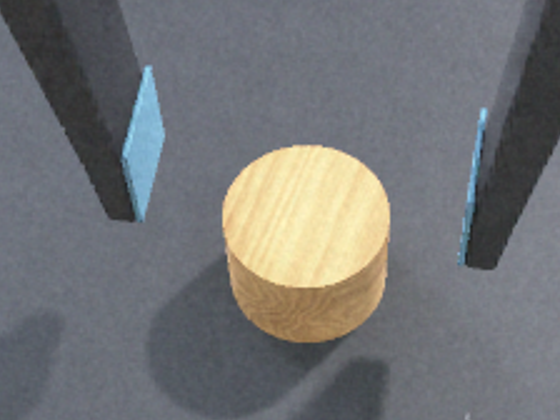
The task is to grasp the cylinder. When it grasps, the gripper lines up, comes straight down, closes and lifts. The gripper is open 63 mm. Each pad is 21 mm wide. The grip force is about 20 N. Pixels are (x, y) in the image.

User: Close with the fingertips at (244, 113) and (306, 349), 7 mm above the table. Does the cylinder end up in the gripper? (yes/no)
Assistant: yes
